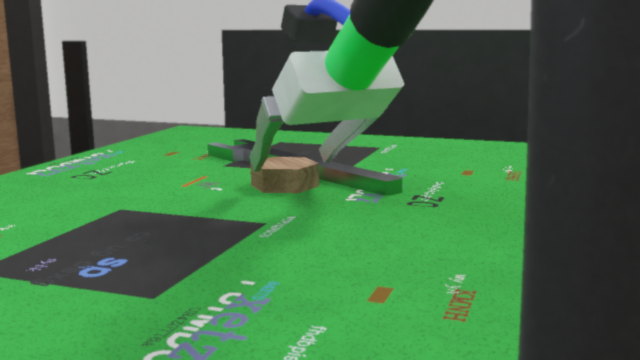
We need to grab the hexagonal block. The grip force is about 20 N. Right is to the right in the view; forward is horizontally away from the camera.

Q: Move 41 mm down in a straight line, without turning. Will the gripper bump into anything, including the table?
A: Yes
